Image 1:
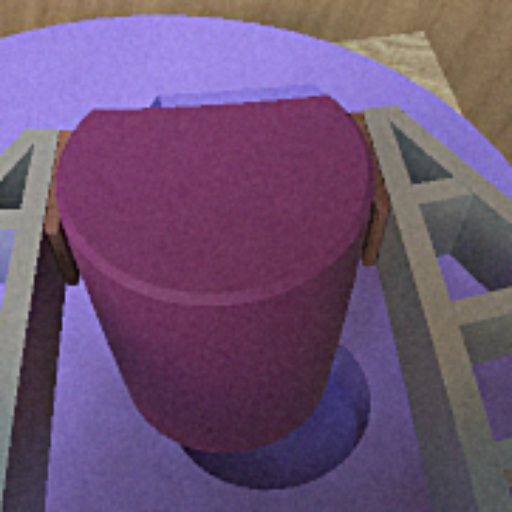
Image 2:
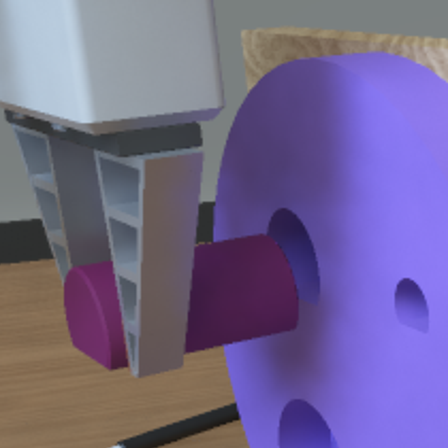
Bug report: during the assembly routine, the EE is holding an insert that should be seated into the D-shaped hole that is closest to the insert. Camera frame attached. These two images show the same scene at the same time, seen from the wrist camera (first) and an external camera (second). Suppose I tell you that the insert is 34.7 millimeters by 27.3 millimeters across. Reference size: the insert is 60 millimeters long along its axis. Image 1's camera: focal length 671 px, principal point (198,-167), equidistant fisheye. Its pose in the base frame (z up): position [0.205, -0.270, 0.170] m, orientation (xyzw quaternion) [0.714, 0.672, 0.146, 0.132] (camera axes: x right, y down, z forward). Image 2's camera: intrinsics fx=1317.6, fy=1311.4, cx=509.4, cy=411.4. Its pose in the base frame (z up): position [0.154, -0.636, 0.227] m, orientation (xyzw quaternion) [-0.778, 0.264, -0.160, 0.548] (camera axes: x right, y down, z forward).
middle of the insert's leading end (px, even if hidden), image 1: (227,365)
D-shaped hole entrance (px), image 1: (270,401)
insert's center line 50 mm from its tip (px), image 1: (217,212)
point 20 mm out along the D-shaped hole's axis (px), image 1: (273,364)
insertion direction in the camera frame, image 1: [0.05, 0.92, 0.38]
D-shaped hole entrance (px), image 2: (292,264)
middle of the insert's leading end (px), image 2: (273,288)
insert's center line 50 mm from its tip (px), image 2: (117,320)
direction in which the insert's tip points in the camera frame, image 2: [0.81, -0.23, 0.54]
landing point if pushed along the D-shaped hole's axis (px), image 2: (304,282)
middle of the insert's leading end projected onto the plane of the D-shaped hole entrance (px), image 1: (228,384)

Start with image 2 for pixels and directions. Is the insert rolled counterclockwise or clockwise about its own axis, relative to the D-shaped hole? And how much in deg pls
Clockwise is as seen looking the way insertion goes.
0°

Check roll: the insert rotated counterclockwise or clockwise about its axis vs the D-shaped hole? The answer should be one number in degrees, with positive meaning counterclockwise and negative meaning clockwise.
0

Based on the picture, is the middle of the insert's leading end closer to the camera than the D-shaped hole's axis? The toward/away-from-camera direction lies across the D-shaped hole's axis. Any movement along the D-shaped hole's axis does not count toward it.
yes

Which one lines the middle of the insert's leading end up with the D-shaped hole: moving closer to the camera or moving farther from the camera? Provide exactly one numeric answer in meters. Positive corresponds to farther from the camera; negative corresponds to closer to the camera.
0.0058

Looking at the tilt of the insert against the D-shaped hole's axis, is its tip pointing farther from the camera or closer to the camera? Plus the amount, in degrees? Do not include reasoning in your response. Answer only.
0°

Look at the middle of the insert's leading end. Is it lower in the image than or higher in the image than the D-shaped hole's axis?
lower
